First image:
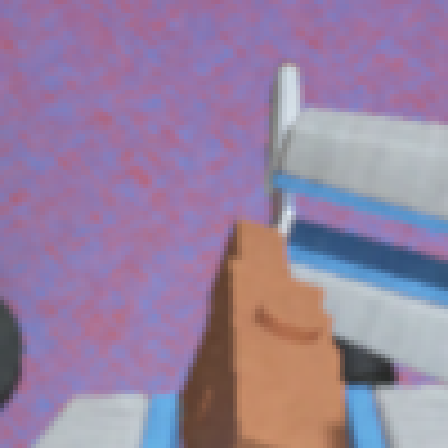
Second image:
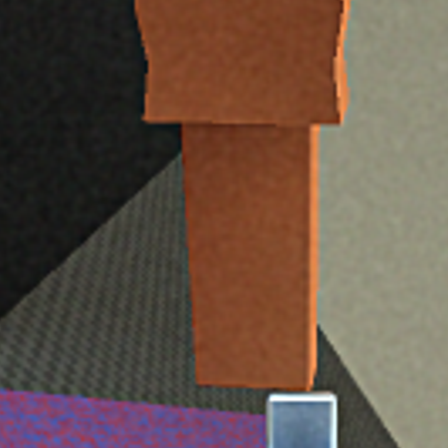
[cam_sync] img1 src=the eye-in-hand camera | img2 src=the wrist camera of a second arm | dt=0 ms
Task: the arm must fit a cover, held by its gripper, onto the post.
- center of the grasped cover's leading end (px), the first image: (245, 265)
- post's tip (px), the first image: (281, 237)
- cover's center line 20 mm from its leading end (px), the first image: (249, 326)
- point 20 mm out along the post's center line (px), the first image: (279, 293)
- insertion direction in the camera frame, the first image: [0.04, -0.36, 0.93]
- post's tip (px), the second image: (301, 393)
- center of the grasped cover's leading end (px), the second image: (257, 376)
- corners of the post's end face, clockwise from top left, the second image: (270, 391), (332, 391), (332, 395), (270, 395)
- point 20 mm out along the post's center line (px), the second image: (301, 173)
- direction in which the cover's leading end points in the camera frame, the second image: [0.00, 0.86, 0.52]
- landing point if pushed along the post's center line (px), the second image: (257, 379)
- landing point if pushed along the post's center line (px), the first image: (245, 264)
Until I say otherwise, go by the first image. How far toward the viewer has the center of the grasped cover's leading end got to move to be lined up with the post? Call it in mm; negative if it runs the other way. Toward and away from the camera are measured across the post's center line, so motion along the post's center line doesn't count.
3.5
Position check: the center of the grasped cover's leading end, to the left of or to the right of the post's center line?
left
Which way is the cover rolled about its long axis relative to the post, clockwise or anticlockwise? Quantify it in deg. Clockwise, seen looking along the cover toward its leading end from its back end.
6.2° clockwise
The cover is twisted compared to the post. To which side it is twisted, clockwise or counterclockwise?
Clockwise
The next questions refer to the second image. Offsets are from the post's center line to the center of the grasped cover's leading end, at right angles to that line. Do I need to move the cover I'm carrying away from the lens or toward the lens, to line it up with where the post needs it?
I need to move it toward the lens.
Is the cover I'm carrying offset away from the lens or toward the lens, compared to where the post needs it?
It's offset away from the lens.
